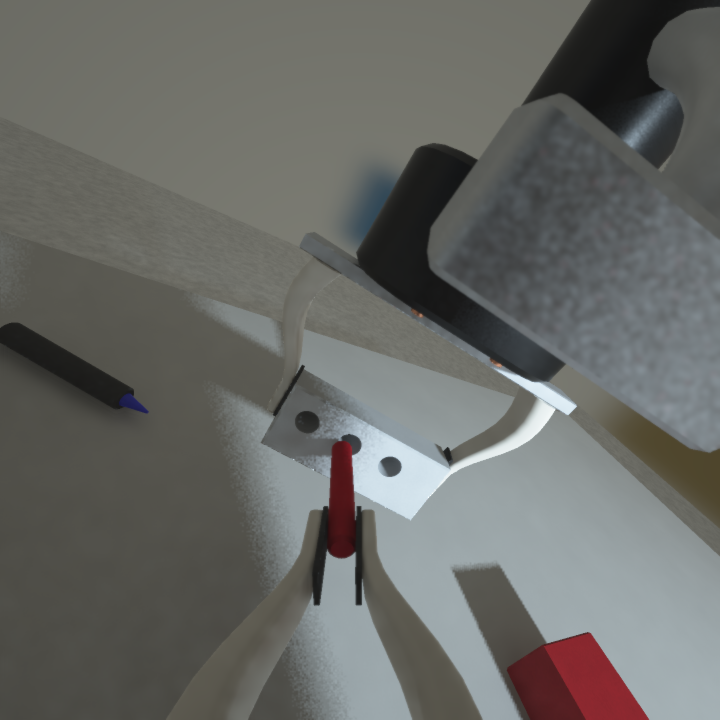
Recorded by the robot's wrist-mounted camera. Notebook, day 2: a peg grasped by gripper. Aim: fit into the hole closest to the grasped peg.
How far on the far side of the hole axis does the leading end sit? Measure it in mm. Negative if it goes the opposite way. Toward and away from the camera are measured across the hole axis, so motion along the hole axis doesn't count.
1

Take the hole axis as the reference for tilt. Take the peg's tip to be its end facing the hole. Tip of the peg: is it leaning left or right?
Left.

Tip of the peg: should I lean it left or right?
Right.
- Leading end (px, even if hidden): (341, 448)
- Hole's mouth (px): (349, 445)
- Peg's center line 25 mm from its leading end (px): (341, 485)
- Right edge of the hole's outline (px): (361, 445)

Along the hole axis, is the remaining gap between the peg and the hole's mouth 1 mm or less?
Yes
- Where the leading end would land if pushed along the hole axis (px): (341, 447)
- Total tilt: 3.2°
